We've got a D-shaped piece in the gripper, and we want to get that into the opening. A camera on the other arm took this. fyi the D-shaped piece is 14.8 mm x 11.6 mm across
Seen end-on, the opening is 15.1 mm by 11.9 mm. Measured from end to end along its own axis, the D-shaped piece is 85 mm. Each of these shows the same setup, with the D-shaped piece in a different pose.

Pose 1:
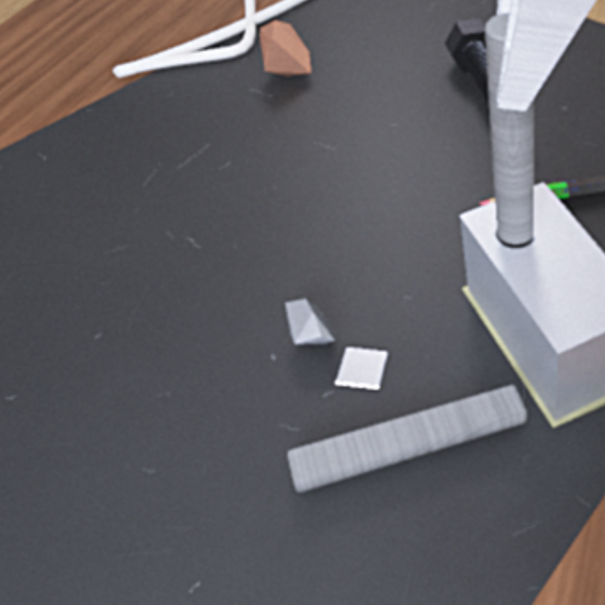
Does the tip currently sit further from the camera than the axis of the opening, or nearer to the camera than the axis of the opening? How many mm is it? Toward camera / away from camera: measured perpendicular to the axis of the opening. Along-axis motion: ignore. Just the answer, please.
0.1 mm further

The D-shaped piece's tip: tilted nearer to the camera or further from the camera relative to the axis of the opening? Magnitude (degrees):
0°

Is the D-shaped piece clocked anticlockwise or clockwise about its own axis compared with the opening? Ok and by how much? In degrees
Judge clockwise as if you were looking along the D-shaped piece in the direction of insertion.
0°

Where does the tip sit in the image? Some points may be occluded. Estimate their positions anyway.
(516, 231)

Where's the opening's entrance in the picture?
(516, 233)

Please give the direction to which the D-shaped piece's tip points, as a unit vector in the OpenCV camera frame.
[0.04, 0.62, 0.79]

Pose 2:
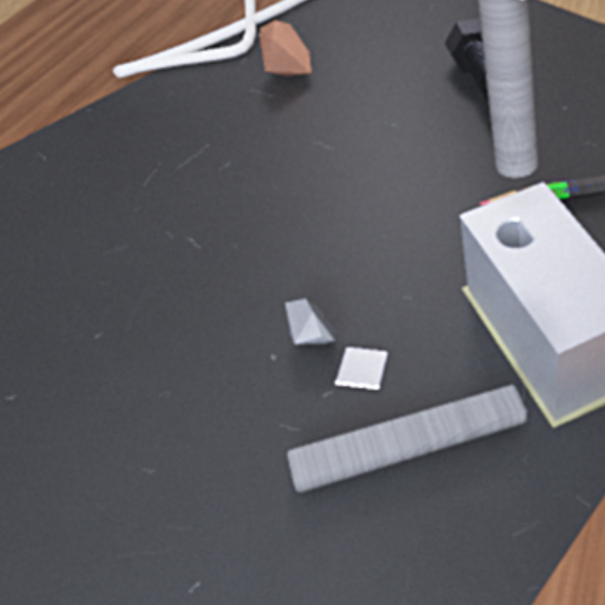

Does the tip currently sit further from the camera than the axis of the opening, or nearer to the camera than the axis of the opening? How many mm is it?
5.0 mm further

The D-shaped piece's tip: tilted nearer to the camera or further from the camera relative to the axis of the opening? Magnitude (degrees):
6° nearer

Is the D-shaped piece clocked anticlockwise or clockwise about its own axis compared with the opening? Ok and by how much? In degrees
22° anticlockwise

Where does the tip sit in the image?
(517, 166)

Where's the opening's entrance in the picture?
(516, 233)

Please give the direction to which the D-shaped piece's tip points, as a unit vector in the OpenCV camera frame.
[0.09, 0.69, 0.72]

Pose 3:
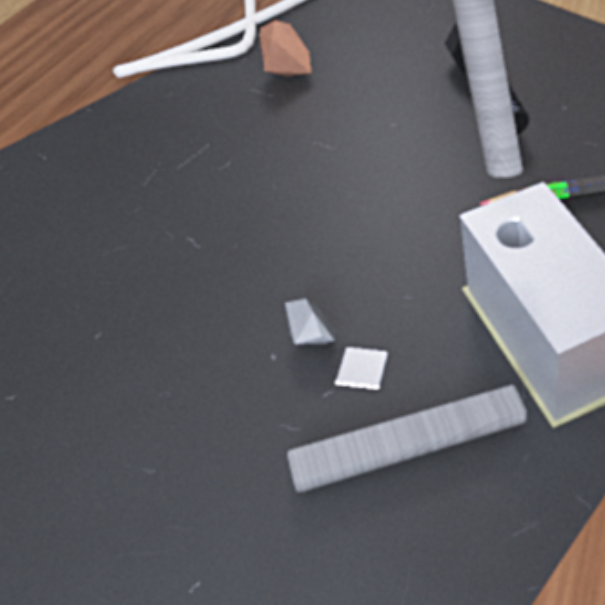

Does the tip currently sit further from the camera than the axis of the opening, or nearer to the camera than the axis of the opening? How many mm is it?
4.4 mm further

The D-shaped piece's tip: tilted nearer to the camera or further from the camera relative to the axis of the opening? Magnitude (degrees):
16° nearer

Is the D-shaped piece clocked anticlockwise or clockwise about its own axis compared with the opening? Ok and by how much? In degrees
16° clockwise

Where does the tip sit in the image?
(507, 169)

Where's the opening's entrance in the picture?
(516, 233)

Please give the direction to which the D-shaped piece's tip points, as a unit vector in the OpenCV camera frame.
[0.18, 0.80, 0.58]

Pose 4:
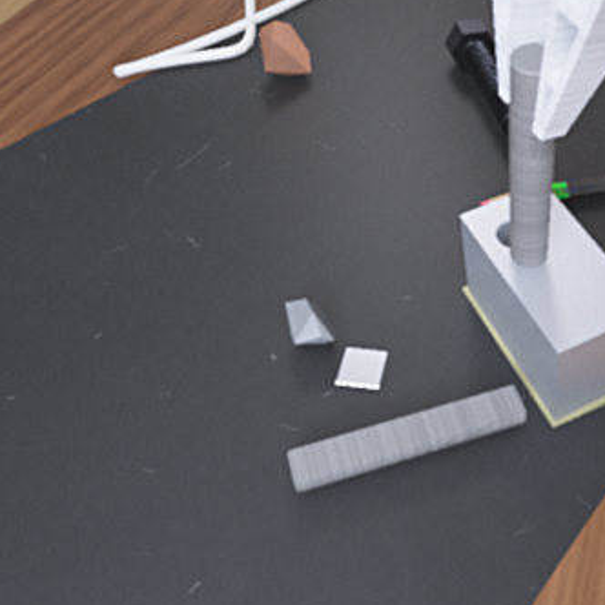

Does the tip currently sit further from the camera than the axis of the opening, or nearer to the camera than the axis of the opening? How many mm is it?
10.9 mm nearer

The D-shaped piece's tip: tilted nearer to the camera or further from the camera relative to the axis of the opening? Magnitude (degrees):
3° further

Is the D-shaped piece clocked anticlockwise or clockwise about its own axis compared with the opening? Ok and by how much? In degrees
0°

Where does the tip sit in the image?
(529, 253)

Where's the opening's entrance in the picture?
(516, 233)

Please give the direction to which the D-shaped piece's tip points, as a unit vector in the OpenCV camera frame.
[0.02, 0.57, 0.82]

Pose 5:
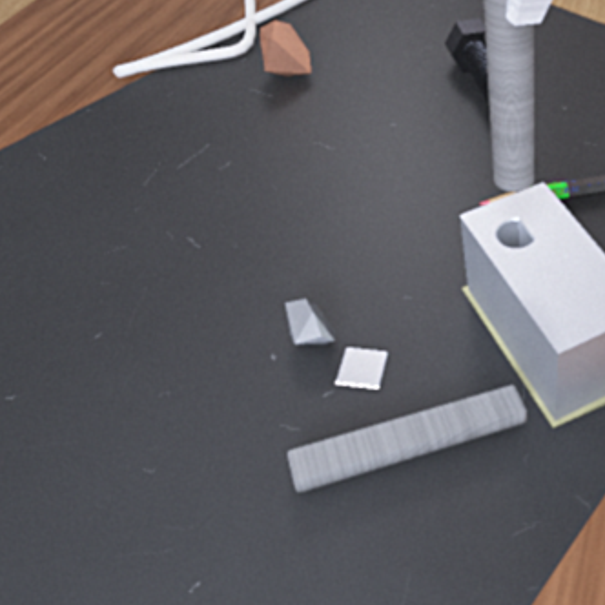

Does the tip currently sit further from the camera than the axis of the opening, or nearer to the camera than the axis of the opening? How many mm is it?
0.0 mm

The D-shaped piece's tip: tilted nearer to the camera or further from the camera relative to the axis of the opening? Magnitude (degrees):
0°

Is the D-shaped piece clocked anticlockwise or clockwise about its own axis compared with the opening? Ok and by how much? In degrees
0°

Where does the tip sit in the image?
(514, 178)

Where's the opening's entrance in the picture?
(516, 233)

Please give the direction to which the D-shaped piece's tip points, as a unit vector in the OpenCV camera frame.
[0.04, 0.62, 0.79]

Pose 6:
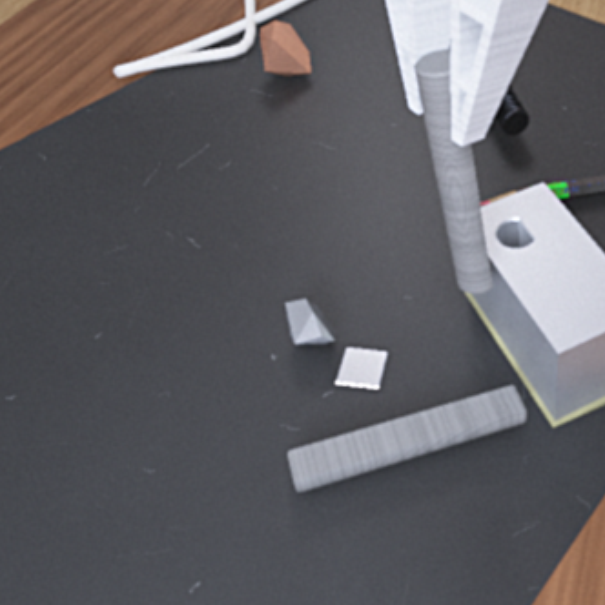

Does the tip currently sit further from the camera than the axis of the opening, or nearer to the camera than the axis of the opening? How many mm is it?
23.4 mm nearer

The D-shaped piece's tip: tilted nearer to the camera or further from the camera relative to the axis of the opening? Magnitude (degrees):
6° nearer

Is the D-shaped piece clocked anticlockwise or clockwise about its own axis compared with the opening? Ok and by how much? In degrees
13° clockwise

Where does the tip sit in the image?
(478, 280)

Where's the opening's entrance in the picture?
(516, 233)

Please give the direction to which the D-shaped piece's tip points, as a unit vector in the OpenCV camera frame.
[0.11, 0.69, 0.72]

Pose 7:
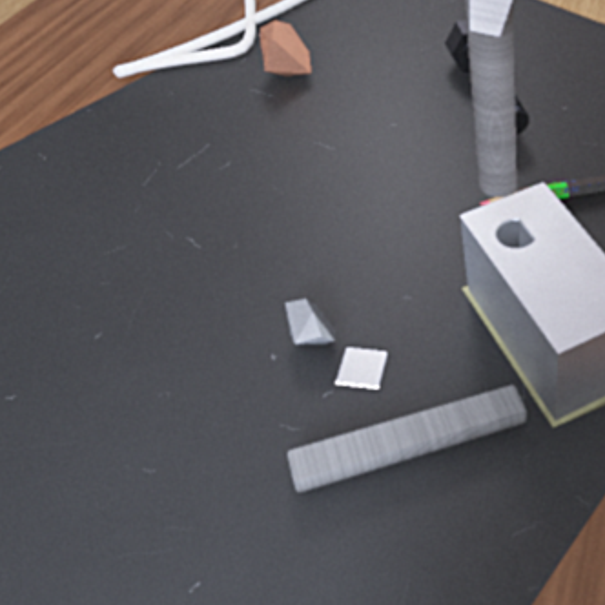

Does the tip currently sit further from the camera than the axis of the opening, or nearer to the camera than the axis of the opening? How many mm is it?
2.0 mm nearer

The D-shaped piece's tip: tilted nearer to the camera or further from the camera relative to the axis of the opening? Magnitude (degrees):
0°

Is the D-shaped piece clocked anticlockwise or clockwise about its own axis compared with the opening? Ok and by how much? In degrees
12° clockwise

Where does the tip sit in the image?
(500, 184)

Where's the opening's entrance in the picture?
(516, 233)

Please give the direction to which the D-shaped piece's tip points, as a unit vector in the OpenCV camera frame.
[0.04, 0.62, 0.79]

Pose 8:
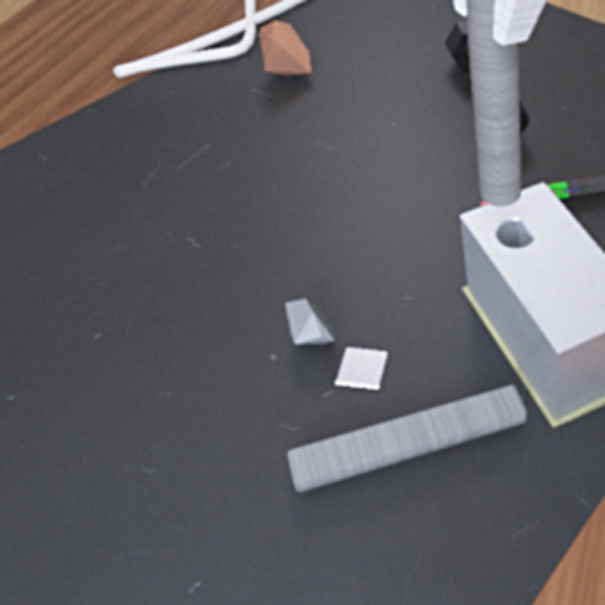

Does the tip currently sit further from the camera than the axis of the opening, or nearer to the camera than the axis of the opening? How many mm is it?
2.6 mm nearer

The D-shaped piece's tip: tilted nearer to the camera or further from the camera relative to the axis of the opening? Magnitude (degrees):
0°

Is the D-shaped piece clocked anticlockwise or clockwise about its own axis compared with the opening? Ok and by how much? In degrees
8° anticlockwise

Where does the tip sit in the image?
(501, 193)

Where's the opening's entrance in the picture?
(516, 233)

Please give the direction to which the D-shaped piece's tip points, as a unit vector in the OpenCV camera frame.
[0.04, 0.62, 0.79]
